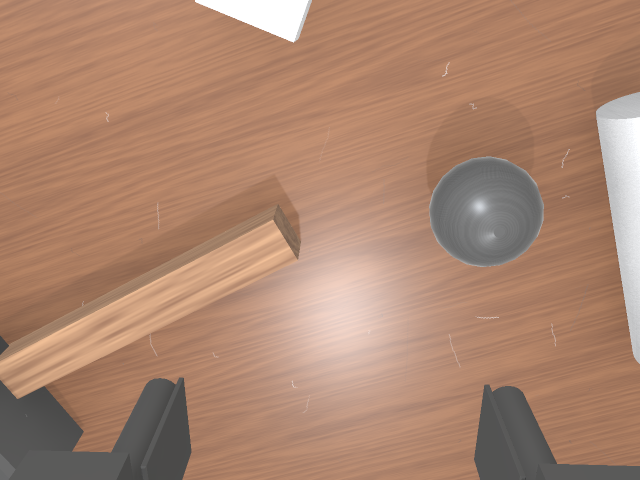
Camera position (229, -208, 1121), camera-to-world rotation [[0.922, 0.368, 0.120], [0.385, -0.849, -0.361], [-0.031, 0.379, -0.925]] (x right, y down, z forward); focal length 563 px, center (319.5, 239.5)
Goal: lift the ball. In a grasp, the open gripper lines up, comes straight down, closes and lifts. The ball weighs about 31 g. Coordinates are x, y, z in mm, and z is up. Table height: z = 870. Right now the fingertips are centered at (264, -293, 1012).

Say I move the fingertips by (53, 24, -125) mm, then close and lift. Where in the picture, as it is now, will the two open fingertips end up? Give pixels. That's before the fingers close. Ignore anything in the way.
(387, 226) and (547, 228)

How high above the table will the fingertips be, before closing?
17 mm

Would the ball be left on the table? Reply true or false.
false
